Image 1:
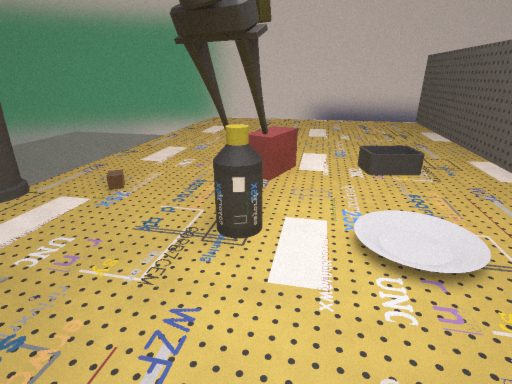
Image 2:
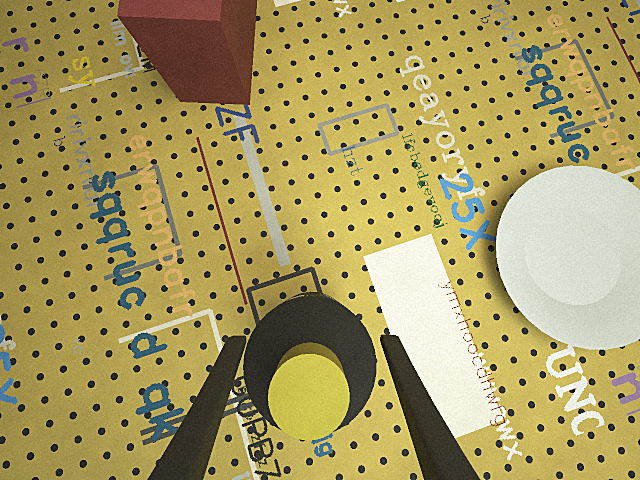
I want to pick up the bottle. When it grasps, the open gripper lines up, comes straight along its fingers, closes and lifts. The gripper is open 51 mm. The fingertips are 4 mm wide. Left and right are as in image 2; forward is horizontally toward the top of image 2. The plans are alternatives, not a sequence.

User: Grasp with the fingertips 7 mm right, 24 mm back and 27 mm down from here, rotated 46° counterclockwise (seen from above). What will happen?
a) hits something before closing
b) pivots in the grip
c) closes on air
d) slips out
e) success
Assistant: a

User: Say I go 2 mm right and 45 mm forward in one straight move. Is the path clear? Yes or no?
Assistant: Yes

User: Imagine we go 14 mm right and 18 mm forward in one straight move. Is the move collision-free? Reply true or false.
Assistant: true

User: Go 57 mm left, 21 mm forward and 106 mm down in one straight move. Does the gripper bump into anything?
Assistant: Yes.
